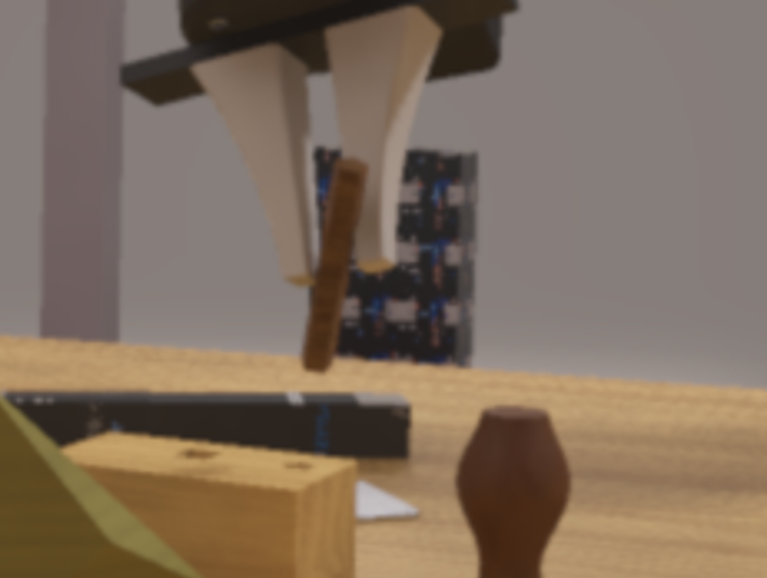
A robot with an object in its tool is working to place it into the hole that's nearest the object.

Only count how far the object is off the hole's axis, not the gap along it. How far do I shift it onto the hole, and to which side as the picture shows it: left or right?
3.3 mm to the left
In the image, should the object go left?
Yes
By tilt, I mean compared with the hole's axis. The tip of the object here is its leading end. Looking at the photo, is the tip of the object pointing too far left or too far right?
It's pointing too far left.
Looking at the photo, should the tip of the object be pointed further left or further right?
It should be pointed further right.
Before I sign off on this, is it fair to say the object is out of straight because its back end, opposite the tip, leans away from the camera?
No
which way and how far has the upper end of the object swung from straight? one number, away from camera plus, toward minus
-23°
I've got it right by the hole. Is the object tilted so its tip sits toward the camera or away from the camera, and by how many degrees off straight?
Tip away from the camera, 23°
